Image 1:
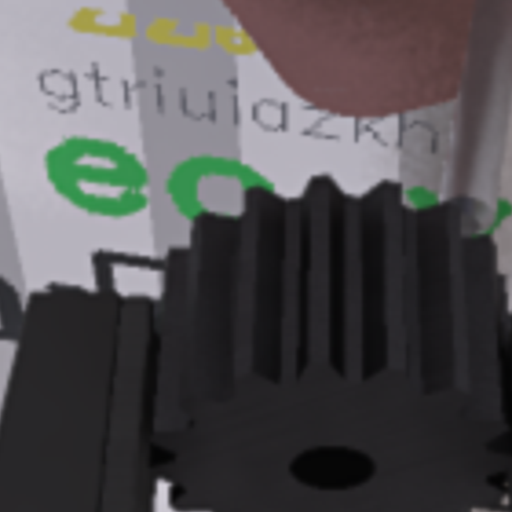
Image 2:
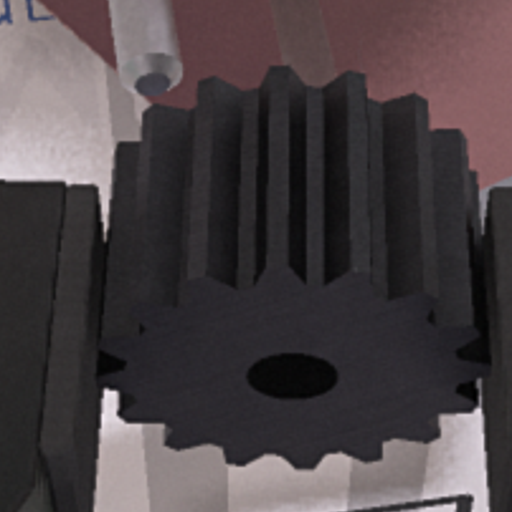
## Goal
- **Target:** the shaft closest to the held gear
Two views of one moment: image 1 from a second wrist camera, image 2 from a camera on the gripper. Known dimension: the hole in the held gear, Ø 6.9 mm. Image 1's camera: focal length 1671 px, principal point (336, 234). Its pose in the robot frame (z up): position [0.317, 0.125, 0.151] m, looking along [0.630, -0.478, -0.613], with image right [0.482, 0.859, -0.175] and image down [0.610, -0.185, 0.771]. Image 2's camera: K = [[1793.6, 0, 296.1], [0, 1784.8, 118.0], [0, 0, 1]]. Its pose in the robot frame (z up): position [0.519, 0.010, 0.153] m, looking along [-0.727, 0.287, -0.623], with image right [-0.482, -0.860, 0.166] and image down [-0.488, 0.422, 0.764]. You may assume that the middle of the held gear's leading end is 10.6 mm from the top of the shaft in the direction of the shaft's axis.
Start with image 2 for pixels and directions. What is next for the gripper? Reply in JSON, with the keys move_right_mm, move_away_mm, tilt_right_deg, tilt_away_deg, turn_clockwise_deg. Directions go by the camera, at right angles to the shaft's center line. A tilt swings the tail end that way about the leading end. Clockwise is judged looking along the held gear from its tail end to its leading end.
{"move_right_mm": -9.9, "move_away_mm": -3.0, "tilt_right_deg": 10, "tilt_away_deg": 0, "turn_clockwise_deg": 0}
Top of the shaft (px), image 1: (464, 224)
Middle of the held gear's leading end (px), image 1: (333, 286)
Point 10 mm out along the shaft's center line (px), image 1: (449, 312)
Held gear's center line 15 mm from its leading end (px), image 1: (332, 434)
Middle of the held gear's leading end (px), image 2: (293, 183)
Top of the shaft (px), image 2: (152, 84)
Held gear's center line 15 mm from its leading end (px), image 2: (292, 340)
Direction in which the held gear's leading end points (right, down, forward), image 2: [0.00, -0.78, 0.63]
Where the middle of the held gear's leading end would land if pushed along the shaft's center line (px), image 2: (273, 86)
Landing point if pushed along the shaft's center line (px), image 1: (354, 194)
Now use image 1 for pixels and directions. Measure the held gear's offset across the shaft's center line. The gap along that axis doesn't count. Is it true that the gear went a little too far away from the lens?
No
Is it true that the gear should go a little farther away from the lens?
Yes
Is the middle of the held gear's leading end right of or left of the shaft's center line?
Left
